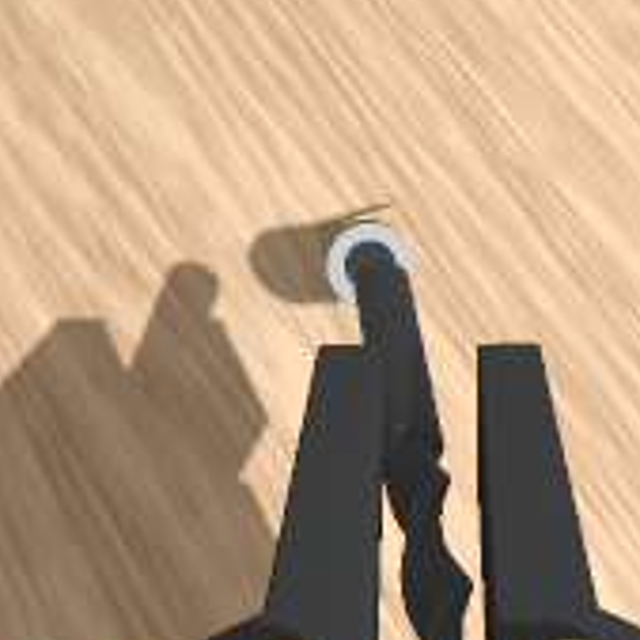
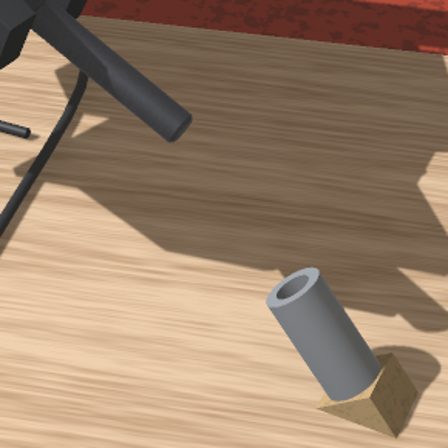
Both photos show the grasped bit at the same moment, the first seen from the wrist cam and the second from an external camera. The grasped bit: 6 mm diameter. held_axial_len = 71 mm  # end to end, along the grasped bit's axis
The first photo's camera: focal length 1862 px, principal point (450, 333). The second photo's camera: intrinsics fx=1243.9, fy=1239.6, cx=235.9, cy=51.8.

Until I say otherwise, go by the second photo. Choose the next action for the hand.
Tilt the grasped bit's back end 17° right and 20° closer to the camera, pivoting on its leading end. Shift the grasped bit 1 mm right. Then slide it straight in.
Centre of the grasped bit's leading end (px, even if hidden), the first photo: (381, 283)
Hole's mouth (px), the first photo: (370, 266)
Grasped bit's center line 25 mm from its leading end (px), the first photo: (405, 411)
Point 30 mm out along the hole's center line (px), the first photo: (373, 280)
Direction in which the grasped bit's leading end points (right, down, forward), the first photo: [-0.12, -0.51, 0.85]
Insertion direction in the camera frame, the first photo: [-0.05, -0.09, 0.99]
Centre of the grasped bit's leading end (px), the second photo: (183, 130)
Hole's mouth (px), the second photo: (292, 287)
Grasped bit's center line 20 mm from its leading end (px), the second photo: (91, 55)
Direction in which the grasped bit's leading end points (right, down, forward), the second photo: [0.77, 0.62, -0.12]
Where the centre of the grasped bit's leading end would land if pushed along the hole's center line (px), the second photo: (289, 290)
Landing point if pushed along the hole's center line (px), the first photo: (377, 266)
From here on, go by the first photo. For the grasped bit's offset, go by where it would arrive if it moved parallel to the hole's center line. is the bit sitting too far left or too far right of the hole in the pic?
too far right
